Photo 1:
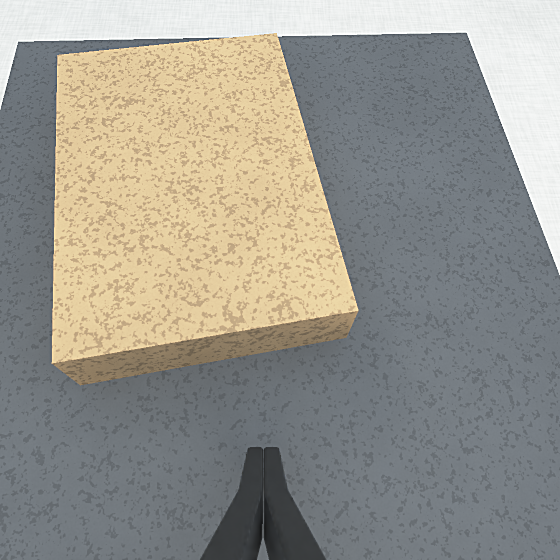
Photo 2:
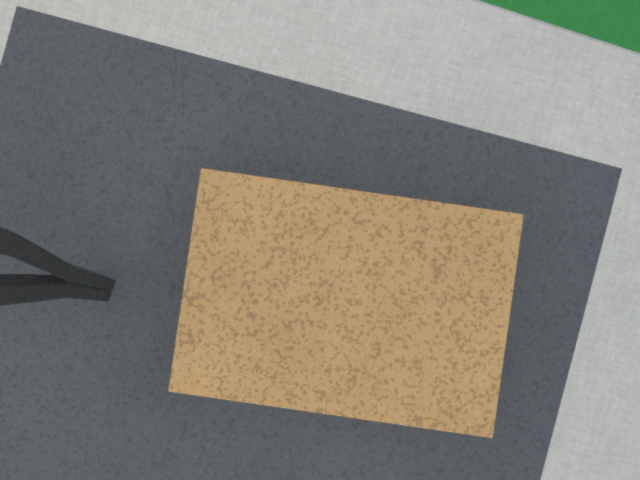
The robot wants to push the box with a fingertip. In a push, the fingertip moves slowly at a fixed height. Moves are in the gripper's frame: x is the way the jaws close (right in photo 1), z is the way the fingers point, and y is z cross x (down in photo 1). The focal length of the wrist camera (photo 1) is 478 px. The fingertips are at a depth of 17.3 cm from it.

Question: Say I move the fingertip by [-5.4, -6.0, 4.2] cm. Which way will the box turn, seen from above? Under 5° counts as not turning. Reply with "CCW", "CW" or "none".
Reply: CW

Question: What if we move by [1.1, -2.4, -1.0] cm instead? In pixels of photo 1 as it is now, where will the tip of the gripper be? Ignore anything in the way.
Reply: [297, 419]
